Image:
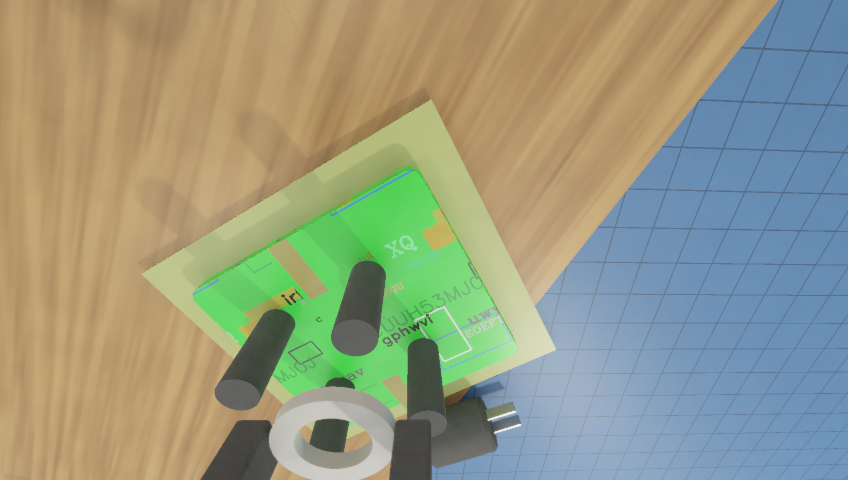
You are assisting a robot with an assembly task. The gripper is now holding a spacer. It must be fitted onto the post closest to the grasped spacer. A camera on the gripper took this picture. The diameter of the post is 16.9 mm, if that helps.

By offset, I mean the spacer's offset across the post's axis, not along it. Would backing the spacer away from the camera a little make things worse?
No
